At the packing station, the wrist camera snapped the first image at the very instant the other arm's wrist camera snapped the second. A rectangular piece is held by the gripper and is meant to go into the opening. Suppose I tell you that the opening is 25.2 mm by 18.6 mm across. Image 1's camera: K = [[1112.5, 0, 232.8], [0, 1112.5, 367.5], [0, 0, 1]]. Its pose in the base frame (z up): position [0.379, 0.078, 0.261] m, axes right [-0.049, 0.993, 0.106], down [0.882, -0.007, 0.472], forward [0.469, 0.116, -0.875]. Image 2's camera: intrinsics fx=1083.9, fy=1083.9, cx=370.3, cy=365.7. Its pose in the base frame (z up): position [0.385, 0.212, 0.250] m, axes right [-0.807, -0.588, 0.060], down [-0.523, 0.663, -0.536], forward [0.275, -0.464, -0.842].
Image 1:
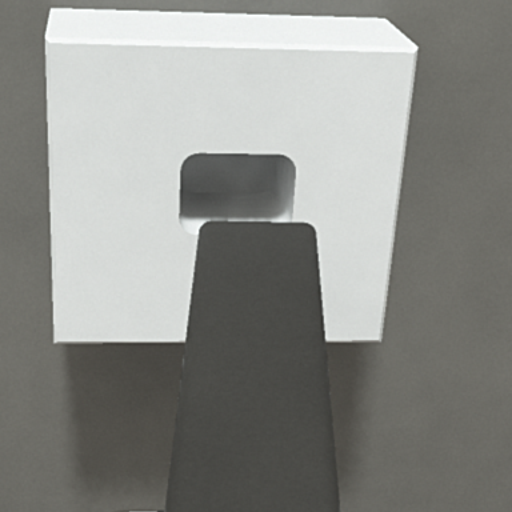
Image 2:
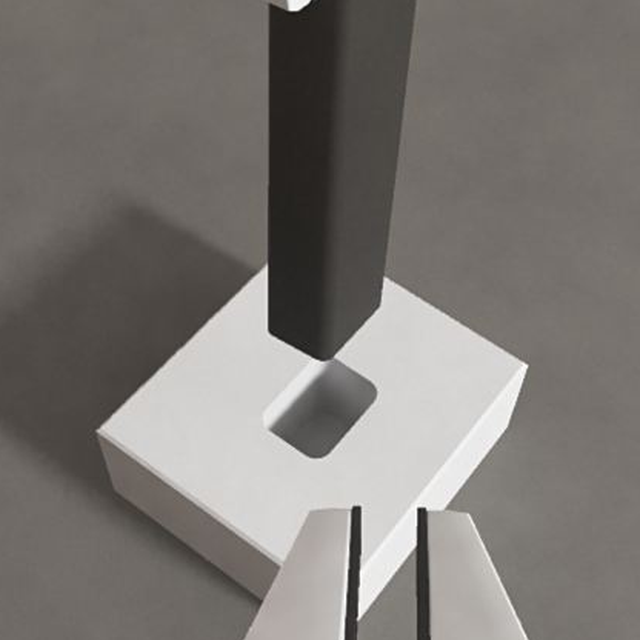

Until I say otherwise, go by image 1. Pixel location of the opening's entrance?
(237, 195)

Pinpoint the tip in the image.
(257, 257)

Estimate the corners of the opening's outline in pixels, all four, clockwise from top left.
(180, 152), (297, 154), (291, 235), (178, 234)

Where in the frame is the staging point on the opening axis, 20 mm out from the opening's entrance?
(248, 228)

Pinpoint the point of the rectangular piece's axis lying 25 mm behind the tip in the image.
(255, 323)

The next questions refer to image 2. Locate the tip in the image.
(325, 317)

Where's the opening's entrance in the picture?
(320, 405)

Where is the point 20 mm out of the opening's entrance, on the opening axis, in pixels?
(322, 359)

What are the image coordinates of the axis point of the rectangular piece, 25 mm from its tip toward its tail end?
(330, 226)

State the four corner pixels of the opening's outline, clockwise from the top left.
(321, 349), (384, 390), (319, 465), (255, 421)

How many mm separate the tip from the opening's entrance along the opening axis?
36 mm

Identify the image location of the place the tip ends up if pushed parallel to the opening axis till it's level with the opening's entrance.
(321, 405)

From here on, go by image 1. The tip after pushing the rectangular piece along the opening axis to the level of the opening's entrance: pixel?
(236, 194)

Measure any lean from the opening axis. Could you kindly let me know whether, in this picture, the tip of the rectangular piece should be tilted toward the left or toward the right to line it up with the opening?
The tip should be tilted toward the left.

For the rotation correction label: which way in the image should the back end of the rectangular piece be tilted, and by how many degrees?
Right, 8°

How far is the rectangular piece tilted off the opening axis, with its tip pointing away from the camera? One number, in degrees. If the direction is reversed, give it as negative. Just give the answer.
-2

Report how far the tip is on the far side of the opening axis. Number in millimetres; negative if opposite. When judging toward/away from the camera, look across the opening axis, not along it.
0

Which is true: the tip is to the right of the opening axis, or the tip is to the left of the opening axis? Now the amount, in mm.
0 mm

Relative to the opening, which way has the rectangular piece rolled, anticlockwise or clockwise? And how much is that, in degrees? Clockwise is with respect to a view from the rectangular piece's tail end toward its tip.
anticlockwise, 3°

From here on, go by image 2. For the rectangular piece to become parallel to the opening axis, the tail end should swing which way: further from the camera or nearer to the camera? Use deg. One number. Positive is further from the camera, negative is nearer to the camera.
-8
